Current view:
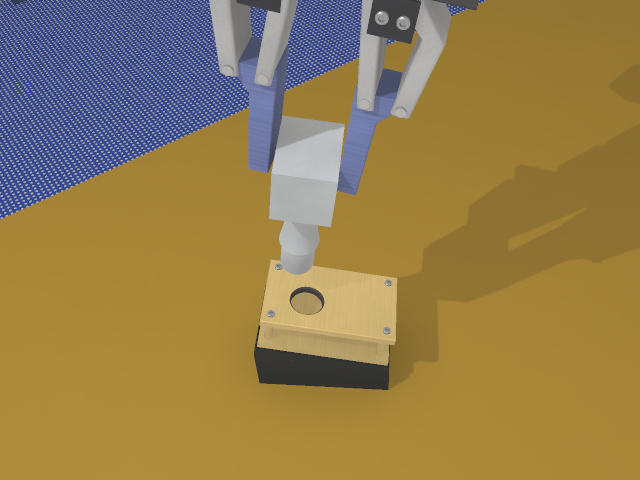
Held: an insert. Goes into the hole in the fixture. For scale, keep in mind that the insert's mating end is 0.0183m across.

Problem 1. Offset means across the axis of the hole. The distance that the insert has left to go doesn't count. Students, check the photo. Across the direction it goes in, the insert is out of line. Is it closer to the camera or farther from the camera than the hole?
Farther

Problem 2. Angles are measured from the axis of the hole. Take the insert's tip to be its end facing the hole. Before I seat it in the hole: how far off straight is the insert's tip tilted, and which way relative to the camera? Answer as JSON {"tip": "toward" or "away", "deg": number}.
{"tip": "away", "deg": 6}

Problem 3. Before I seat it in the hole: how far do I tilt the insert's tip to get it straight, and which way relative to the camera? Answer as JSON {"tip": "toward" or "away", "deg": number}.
{"tip": "toward", "deg": 6}

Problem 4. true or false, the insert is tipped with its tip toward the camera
false

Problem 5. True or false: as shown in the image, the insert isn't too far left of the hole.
False
